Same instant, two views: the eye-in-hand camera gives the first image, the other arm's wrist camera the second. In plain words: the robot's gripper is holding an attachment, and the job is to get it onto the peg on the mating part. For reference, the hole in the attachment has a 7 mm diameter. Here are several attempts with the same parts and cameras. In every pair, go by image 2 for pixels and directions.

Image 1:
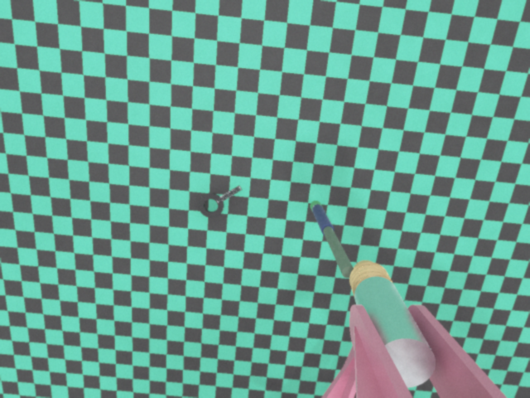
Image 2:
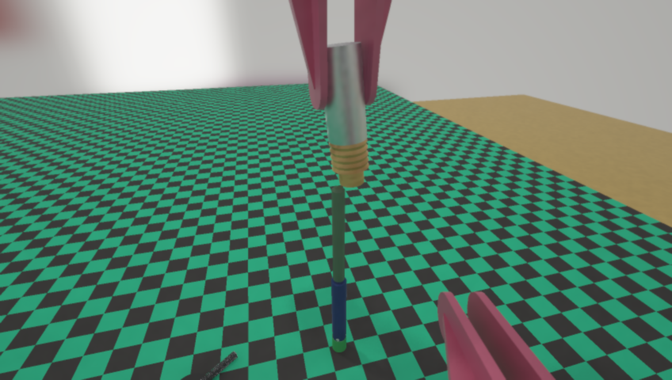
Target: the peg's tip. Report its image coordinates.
(338, 187)

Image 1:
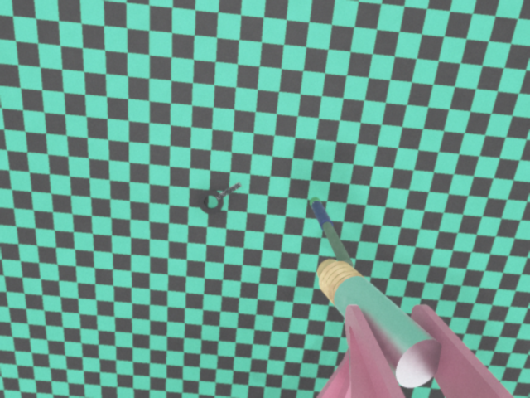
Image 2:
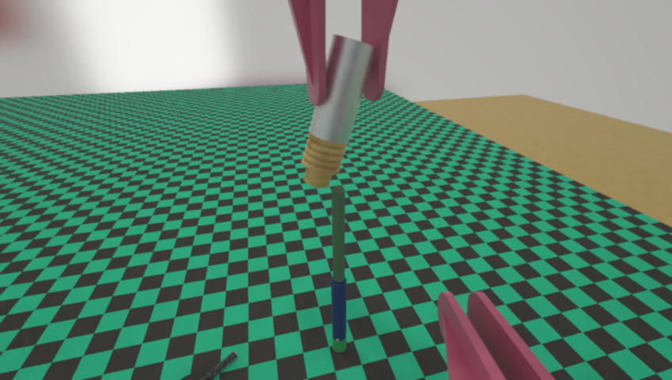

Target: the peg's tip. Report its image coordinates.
(338, 187)

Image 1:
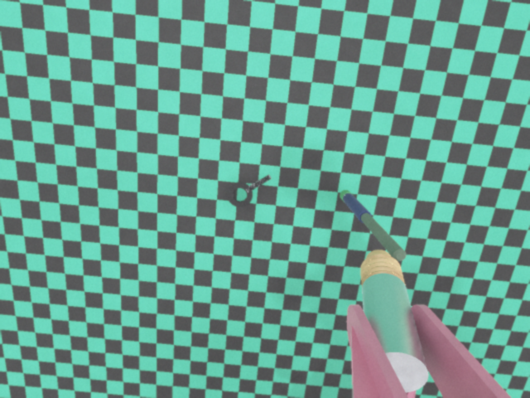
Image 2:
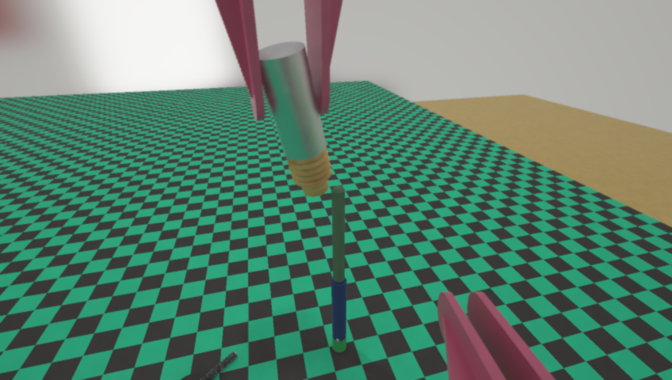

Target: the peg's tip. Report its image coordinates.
(338, 187)
